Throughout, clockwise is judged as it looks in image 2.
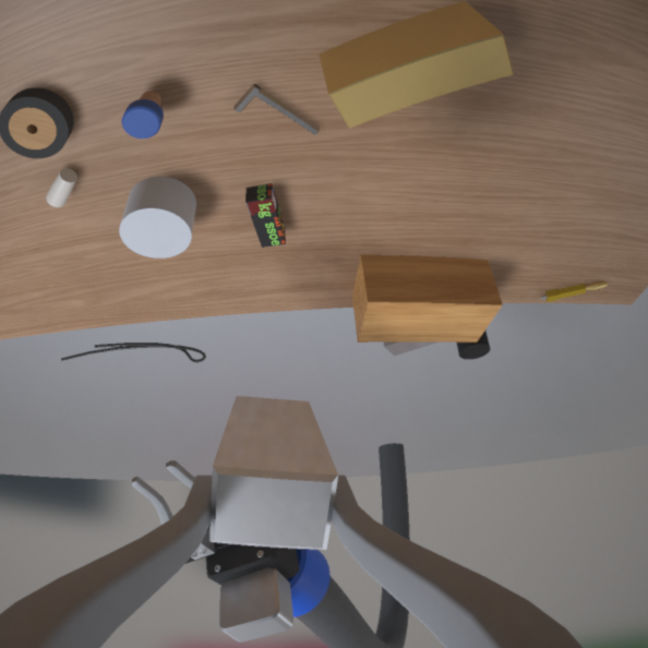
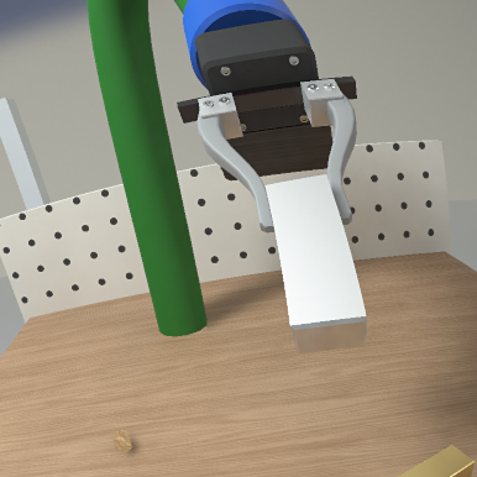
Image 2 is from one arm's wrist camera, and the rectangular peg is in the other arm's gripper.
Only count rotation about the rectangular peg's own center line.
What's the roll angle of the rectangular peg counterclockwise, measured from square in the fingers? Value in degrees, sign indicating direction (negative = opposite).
+4.7
